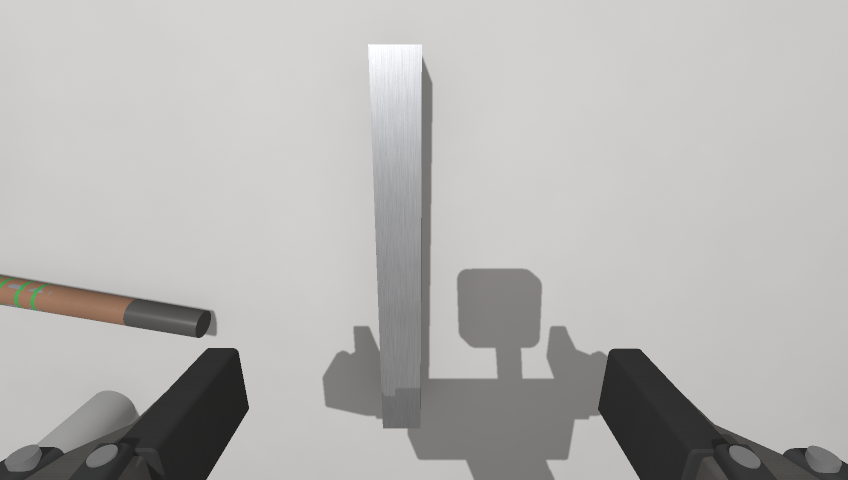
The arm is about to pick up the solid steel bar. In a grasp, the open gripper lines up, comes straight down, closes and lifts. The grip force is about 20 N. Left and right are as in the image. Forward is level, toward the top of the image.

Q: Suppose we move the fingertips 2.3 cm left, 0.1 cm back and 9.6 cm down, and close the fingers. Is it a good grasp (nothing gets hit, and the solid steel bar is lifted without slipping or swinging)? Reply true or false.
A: true

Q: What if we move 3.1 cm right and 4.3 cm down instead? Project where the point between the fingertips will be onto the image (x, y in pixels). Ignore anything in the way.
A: [498, 307]

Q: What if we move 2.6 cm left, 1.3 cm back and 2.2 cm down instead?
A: [353, 368]

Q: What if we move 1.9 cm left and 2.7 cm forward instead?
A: [354, 297]

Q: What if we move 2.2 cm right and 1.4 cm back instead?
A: [493, 417]

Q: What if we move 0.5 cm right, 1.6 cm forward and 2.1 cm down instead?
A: [438, 299]
